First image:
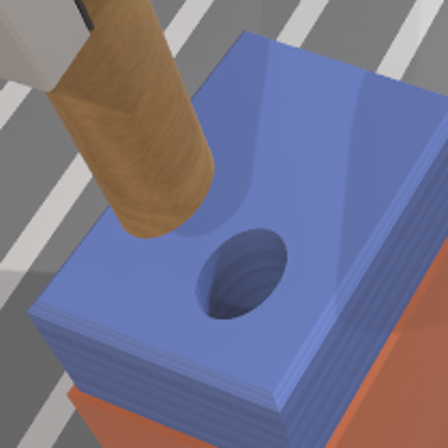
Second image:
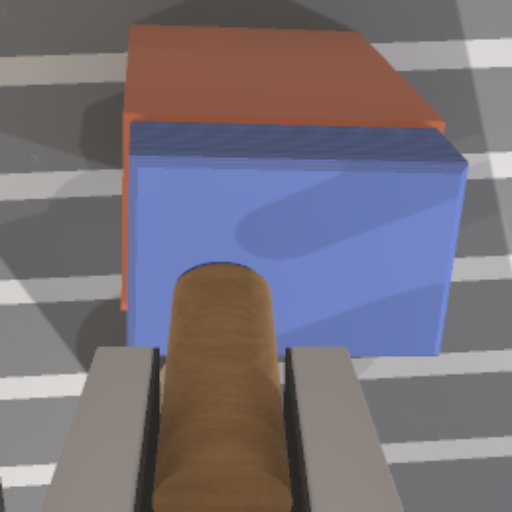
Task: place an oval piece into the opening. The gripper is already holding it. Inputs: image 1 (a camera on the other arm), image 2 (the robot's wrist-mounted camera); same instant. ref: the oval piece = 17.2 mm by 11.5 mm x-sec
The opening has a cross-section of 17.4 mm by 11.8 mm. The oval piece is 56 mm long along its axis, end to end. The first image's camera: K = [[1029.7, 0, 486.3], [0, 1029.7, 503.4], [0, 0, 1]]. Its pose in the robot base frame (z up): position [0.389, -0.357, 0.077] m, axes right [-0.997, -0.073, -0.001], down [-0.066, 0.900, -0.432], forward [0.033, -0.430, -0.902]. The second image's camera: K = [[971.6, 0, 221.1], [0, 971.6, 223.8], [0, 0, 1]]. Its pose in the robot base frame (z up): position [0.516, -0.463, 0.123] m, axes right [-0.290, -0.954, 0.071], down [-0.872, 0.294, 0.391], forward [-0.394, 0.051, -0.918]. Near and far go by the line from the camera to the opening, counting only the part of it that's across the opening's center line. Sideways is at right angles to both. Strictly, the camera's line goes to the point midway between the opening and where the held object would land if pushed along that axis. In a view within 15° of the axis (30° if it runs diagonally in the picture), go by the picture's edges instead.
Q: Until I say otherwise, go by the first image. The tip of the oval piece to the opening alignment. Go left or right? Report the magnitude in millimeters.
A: 5.6 mm right

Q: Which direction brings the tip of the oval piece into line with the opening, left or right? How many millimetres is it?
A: 5.6 mm right

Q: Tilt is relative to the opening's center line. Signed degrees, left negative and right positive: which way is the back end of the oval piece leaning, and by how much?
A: -3°

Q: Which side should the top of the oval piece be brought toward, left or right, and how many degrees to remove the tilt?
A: Right, 3°

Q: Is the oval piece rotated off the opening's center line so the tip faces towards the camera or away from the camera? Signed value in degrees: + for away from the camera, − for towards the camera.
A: 3

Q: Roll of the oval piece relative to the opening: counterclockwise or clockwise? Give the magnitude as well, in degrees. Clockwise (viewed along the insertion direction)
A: 3° counterclockwise

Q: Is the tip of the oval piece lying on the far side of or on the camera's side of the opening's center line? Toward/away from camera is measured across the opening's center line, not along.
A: far side

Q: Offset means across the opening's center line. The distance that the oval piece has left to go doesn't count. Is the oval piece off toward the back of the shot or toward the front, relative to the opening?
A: Toward the back
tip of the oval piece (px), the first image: (166, 186)
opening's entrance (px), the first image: (241, 273)
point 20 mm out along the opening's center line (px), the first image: (208, 174)
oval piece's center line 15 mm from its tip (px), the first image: (126, 104)
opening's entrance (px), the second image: (219, 289)
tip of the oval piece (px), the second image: (222, 293)
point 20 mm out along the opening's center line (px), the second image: (227, 341)
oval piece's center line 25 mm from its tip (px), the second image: (222, 369)
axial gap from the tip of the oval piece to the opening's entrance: 15.8 mm
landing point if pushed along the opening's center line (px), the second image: (216, 255)
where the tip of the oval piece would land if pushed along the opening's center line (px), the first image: (196, 262)

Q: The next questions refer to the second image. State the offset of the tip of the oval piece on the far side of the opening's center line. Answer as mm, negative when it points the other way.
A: -7.1
